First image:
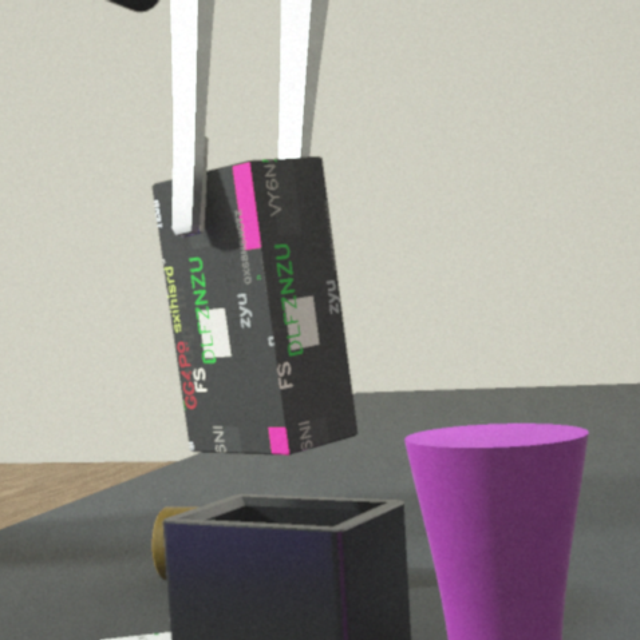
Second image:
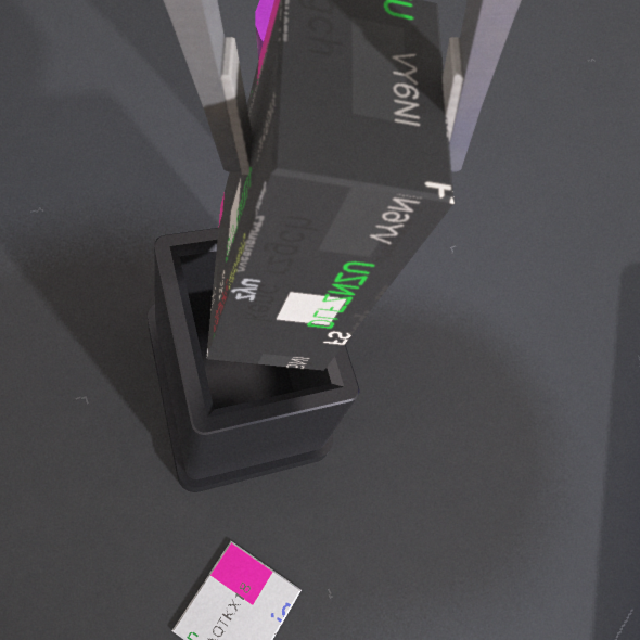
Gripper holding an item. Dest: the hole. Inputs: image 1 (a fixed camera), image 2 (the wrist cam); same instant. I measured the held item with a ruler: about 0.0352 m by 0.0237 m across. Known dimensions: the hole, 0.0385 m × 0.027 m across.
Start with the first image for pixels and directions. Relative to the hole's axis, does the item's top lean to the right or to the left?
Left

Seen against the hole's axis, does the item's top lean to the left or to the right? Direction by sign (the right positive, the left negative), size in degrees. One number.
-4

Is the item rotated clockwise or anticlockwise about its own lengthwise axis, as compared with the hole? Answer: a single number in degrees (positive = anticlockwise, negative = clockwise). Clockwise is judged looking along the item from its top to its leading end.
-17

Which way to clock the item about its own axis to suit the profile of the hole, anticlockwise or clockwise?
Anticlockwise

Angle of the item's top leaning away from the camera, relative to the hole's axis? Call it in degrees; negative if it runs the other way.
-1

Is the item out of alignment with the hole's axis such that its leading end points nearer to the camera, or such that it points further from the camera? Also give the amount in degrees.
1° further
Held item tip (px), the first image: (272, 444)
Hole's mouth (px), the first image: (283, 510)
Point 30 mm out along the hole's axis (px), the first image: (276, 389)
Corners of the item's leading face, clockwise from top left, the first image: (193, 452), (258, 435), (355, 436), (289, 455)
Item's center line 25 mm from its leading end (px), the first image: (258, 343)
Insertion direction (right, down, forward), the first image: [0.07, 0.99, 0.09]
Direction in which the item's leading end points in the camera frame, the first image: [0.14, 0.98, 0.10]
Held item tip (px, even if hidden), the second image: (269, 286)
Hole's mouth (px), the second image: (254, 314)
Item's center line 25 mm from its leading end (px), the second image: (295, 229)
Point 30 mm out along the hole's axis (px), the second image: (271, 250)
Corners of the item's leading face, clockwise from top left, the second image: (222, 209), (322, 224), (320, 368), (209, 357)
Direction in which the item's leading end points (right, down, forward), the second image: [-0.27, 0.45, 0.85]
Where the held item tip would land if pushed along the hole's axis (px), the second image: (260, 319)
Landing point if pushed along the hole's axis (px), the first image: (276, 511)
